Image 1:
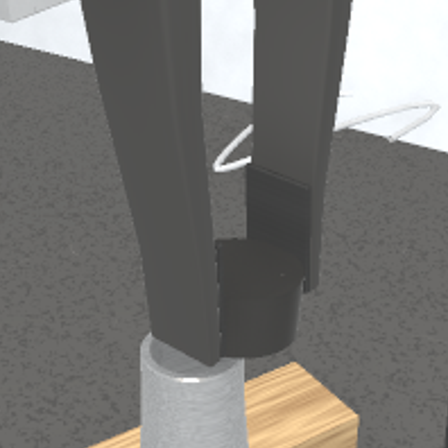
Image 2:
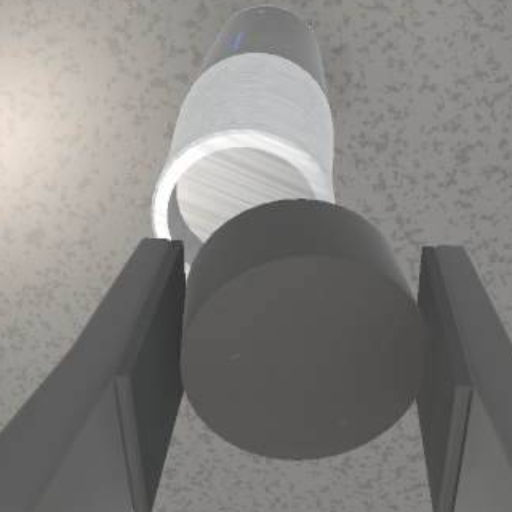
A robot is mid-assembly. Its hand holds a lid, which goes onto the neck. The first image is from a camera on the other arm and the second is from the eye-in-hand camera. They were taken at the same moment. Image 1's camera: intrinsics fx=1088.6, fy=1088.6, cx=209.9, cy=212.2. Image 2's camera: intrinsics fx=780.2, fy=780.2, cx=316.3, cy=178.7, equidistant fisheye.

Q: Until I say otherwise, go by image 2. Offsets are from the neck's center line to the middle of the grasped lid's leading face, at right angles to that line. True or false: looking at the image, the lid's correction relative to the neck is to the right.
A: False
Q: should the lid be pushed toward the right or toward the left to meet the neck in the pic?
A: toward the left
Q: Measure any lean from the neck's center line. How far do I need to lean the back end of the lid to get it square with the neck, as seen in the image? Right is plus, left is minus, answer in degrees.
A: -5°
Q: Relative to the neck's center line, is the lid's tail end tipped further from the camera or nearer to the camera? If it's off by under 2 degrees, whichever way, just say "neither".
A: neither
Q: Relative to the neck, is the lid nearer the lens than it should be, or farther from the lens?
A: Farther
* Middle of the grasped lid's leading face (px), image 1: (237, 325)
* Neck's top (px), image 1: (192, 347)
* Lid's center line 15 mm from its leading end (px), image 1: (241, 276)
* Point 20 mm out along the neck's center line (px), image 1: (191, 285)
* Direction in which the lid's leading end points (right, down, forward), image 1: [-0.06, 0.89, 0.45]
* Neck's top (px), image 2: (243, 220)
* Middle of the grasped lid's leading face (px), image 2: (294, 298)
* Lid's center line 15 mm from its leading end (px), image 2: (304, 355)
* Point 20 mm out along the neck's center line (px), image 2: (234, 283)
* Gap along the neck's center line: 7.5 mm
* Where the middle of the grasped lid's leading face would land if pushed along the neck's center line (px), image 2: (294, 274)
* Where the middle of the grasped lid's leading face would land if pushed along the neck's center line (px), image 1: (237, 347)
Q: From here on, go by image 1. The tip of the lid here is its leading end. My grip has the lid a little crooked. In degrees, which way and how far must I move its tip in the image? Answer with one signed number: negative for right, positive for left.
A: -4°
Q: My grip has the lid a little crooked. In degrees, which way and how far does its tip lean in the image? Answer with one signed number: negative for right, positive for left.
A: 4°
